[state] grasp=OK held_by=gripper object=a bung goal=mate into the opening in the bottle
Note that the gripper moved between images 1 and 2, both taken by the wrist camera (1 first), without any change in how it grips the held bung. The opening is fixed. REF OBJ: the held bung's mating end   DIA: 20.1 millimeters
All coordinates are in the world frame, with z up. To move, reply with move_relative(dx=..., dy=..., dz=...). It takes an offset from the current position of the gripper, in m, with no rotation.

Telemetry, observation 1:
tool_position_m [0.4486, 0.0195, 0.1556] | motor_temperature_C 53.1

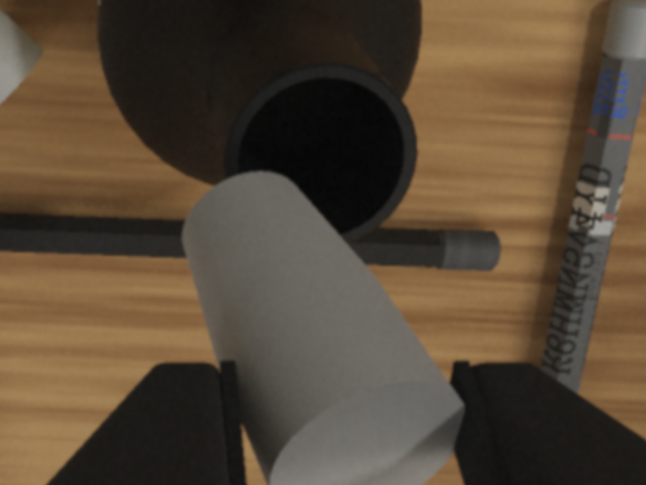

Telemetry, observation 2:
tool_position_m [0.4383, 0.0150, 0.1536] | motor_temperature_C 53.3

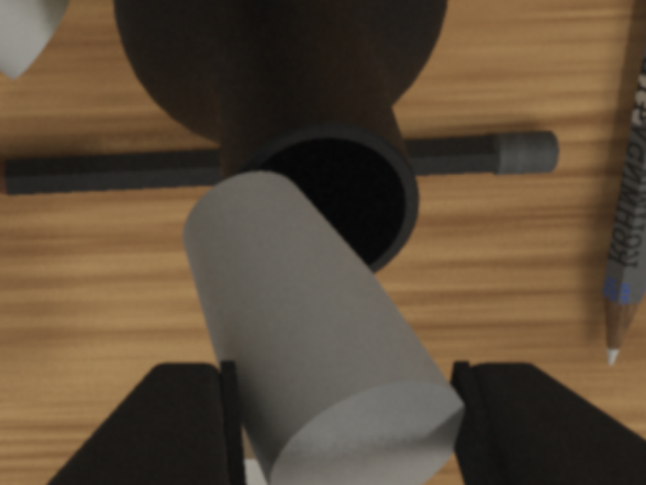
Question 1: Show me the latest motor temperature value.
53.3 C

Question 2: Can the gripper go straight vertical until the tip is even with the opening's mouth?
move_relative(dx=0.0000, dy=0.0000, dz=-0.0037)

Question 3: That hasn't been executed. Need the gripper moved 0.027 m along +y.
move_relative(dx=0.0000, dy=0.0270, dz=0.0000)
